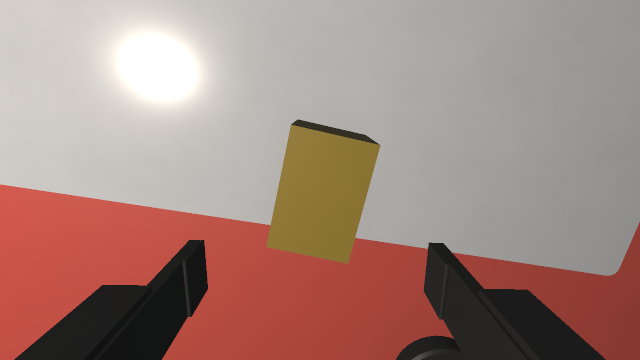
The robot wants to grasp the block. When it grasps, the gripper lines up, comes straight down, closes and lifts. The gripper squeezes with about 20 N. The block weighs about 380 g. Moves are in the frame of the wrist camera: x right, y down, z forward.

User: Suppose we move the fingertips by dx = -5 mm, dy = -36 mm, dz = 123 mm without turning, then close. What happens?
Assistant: It's held firmly, and lifts cleanly.
